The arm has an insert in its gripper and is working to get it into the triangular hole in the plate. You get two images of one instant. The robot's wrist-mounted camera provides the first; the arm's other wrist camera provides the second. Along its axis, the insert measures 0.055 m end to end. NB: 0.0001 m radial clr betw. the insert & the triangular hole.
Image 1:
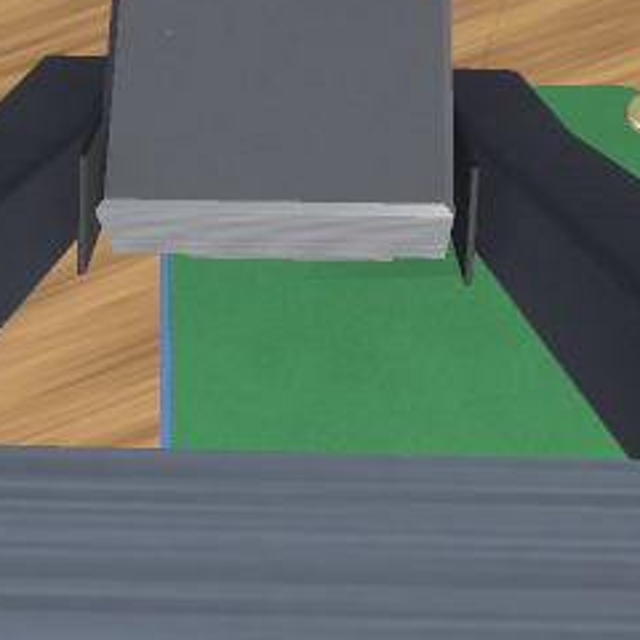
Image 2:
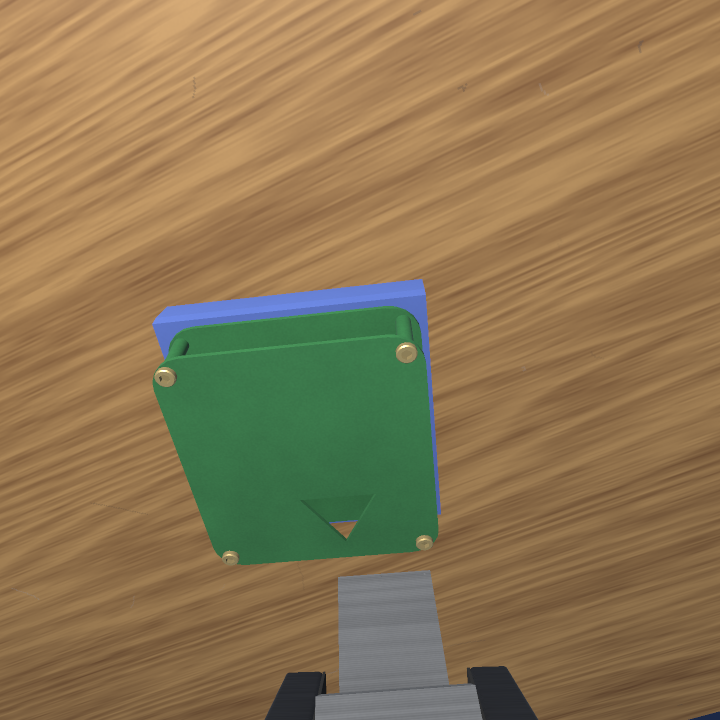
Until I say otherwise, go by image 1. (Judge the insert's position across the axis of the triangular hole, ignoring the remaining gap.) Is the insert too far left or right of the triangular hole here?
left

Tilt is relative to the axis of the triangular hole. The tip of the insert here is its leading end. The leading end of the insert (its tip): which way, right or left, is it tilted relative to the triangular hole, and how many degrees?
Right, 3°

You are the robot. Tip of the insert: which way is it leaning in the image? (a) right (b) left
a

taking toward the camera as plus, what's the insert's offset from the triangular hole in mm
+10 mm

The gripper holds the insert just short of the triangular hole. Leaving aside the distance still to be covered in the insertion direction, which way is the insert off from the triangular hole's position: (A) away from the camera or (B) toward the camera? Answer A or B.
B

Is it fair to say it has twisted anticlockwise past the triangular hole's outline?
No
